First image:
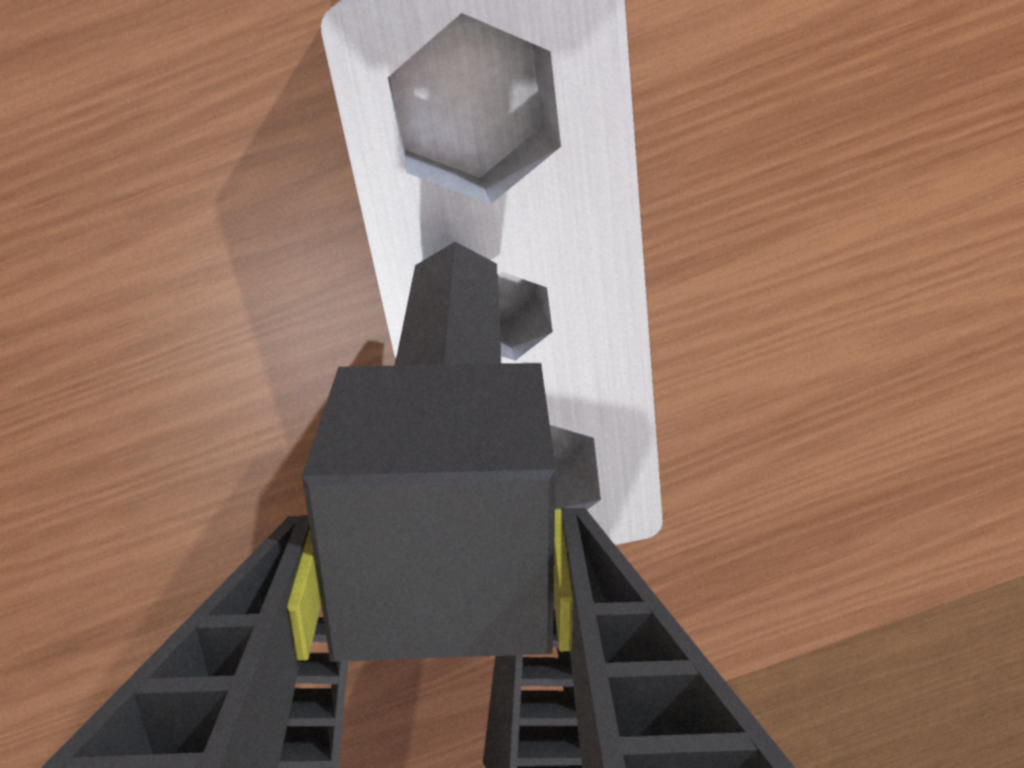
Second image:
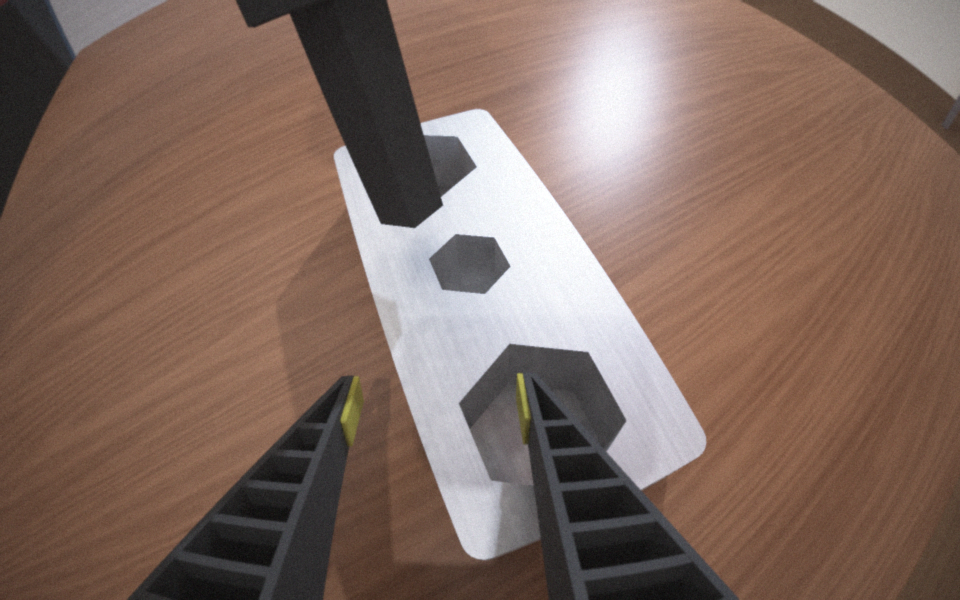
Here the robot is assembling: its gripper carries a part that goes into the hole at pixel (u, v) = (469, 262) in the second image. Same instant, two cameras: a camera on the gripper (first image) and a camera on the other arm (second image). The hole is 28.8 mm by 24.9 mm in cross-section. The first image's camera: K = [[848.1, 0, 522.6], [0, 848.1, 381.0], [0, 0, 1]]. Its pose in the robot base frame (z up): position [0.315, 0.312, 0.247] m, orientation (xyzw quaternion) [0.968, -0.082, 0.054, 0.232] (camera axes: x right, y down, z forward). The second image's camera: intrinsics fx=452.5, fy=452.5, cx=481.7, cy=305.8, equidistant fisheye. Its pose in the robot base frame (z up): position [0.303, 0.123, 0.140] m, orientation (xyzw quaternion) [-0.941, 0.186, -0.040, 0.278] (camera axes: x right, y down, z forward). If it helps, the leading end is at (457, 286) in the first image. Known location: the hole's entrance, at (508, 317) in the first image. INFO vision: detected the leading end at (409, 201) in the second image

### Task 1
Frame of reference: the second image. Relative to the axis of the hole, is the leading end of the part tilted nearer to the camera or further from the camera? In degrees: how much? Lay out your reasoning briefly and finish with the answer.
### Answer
Leading end at (409, 201)
50 mm back along its center line: (364, 76)
If it were straight, that would be at (383, 69)
The difference has a component of 2.8 px nearer to the camera
At about 1.65 px/mm, that's 2.8 / 1.65 = 1.7 mm
Its rear end leans asin(1.7 / 50) = 2° that way, so its leading end points further from the camera
Answer: 2 degrees further

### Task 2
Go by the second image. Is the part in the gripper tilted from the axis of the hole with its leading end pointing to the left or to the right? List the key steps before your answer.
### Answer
Leading end at (409, 201)
50 mm back along its center line: (364, 76)
If it were straight, that would be at (383, 69)
The difference has a component of 18.7 px to the left
At about 3.81 px/mm, that's 18.7 / 3.81 = 4.9 mm
Its rear end leans asin(4.9 / 50) = 6° that way, so its leading end points to the right
Answer: Right

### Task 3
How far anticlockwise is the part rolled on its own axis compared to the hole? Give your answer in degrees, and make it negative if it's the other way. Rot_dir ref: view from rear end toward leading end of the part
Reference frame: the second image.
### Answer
-7

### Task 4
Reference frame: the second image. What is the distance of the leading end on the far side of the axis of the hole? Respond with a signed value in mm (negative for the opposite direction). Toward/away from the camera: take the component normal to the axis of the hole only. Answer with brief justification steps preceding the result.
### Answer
The second image: leading end at (409, 201), hole at (469, 262)
The first image: leading end at (457, 286), hole at (508, 317)
Let g be the gap along the axis, d the offset away from the second image's camera, and s the offset to the right in the second image
s ≈ -17.1 mm
In the second image it looks 22.1 mm out along the axis: 0.62 g + 0.78 d + 0.07 s = 22.1
In the first image it looks -12.1 mm out along the axis: 0.39 g - 0.86 d + 0.33 s = -12.1
Solving: g = 17.9 mm, d = 15.6 mm
Answer: 15.6

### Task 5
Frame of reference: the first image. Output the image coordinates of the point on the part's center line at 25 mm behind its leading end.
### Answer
(454, 325)

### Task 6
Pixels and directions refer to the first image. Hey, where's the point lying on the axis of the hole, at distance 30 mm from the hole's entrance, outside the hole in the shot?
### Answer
(523, 360)

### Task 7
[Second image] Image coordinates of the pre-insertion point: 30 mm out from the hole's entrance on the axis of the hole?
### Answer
(464, 199)

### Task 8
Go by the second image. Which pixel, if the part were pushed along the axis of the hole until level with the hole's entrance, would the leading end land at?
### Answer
(416, 236)

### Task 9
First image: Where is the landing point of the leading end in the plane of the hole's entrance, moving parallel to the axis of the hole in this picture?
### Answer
(452, 264)

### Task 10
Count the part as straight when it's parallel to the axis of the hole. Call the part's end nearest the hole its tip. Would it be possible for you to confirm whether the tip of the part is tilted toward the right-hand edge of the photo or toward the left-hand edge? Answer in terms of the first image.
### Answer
It is tilted toward the right-hand edge.

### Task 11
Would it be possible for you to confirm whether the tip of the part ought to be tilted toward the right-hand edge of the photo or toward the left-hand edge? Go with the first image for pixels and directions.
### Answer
It ought to be tilted toward the left-hand edge.
